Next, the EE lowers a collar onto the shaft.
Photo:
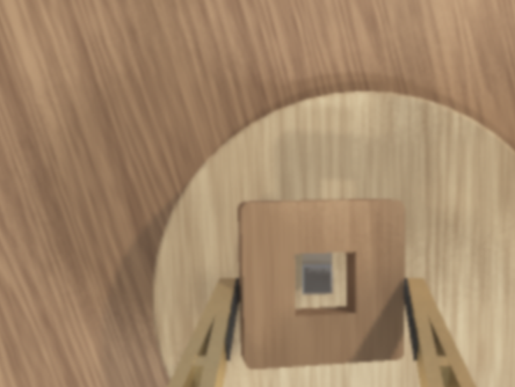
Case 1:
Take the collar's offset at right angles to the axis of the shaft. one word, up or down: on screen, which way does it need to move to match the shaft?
down

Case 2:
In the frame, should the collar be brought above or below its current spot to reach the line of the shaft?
Below

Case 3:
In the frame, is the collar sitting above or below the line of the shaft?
Above

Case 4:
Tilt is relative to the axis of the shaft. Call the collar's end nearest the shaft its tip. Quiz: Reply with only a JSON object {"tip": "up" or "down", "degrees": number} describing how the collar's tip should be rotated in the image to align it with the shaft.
{"tip": "up", "degrees": 5.4}

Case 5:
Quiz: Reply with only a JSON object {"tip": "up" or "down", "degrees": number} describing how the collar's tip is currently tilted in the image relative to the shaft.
{"tip": "down", "degrees": 5.4}

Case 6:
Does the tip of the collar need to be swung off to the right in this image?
Yes.

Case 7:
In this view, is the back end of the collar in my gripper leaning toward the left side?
No
